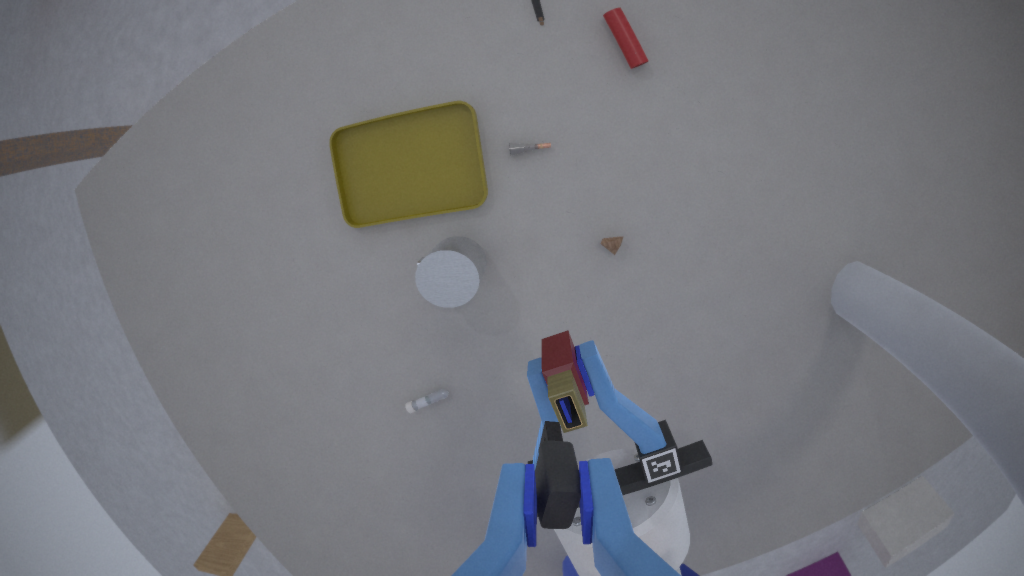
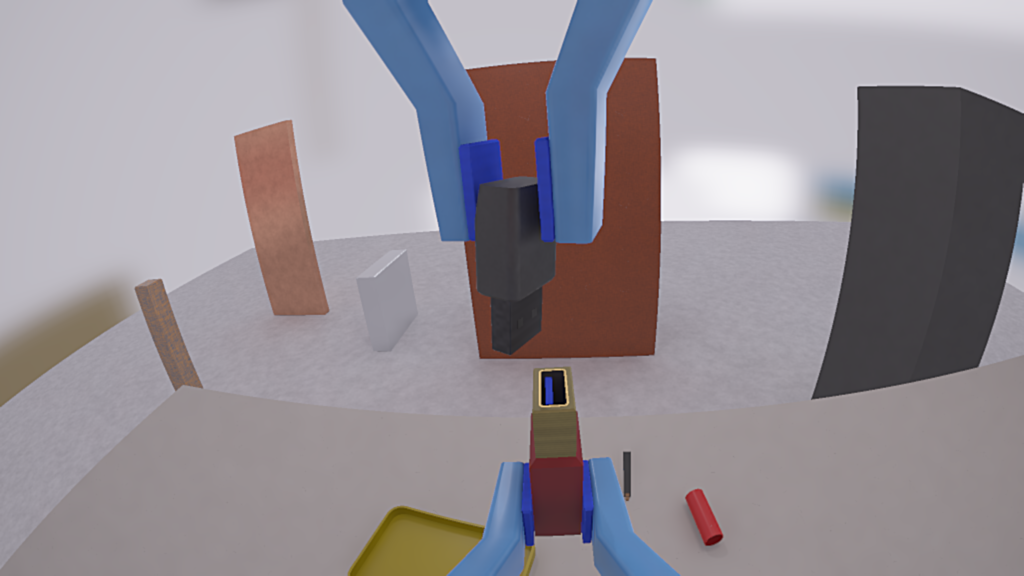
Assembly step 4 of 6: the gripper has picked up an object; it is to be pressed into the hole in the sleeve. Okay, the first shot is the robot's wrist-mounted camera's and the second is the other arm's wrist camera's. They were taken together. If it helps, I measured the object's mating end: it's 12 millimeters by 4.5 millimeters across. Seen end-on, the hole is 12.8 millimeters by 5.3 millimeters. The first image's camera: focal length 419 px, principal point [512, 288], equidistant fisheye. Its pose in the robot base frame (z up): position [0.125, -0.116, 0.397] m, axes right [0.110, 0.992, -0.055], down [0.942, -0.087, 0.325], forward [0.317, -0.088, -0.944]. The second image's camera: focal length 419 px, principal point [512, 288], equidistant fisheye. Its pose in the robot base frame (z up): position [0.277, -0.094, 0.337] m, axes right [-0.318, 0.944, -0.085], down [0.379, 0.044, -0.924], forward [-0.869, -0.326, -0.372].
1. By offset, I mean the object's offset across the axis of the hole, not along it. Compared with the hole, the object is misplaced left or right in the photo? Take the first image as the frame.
Left
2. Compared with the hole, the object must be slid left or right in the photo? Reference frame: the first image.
Right
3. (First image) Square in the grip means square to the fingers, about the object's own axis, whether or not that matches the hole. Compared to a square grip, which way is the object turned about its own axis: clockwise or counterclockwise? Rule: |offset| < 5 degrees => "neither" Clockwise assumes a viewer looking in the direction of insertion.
Clockwise
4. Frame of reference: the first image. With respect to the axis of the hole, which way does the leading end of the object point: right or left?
Left
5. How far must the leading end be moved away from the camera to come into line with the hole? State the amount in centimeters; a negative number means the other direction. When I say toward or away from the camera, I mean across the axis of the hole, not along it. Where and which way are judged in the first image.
-0.06
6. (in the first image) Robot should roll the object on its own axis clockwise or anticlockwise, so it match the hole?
anticlockwise
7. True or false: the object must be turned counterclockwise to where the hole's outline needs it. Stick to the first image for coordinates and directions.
True
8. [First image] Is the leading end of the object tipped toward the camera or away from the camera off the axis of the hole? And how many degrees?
Away, 1 degree
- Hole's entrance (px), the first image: [568, 412]
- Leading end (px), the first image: [548, 436]
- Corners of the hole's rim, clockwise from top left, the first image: [554, 400], [570, 395], [581, 424], [566, 429]
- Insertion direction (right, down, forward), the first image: [0.06, -0.32, 0.94]
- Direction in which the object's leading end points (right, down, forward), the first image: [-0.02, -0.30, 0.95]
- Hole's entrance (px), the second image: [553, 387]
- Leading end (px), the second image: [517, 340]
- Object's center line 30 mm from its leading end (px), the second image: [517, 190]
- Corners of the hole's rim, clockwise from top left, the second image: [540, 371], [564, 369], [567, 404], [540, 406]
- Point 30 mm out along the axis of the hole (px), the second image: [545, 249]
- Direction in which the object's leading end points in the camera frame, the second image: [0.00, 0.93, 0.38]
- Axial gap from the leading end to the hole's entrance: 1.11 cm
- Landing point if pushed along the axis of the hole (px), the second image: [521, 385]
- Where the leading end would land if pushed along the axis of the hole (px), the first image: [548, 415]
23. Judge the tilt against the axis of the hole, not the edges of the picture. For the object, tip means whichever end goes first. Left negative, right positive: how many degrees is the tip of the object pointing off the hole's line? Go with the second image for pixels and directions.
-5°
